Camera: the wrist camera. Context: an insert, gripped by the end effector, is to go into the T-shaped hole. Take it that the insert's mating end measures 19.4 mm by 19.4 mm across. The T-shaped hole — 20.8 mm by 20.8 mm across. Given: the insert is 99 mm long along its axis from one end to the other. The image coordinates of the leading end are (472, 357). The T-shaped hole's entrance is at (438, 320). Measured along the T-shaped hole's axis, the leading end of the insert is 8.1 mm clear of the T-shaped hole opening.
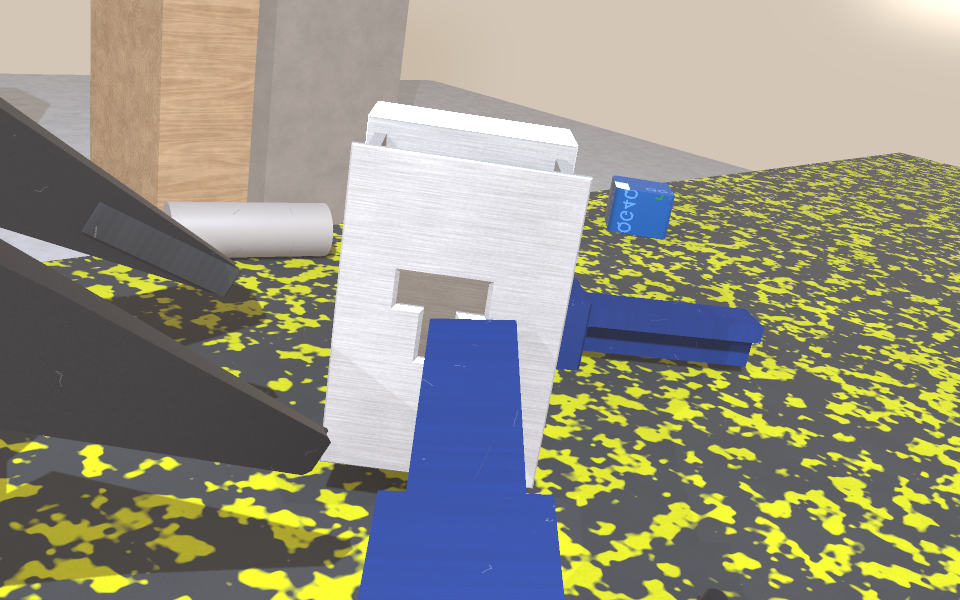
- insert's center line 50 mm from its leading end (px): (467, 488)
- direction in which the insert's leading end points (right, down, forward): [0.01, -0.41, 0.91]
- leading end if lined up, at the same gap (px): (437, 334)
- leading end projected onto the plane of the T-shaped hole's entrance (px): (472, 343)
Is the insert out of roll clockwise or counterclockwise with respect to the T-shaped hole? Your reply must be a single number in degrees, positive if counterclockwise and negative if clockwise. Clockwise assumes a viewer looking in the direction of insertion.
+7
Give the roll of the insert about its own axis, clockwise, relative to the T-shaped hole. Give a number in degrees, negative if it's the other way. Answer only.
-7
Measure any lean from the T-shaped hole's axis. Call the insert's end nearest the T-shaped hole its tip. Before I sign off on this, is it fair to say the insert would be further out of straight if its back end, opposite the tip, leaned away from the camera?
Yes
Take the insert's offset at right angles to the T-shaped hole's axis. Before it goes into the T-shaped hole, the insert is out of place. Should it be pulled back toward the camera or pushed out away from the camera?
Pulled back
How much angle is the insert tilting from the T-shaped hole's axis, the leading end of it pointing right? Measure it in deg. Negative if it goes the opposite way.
0
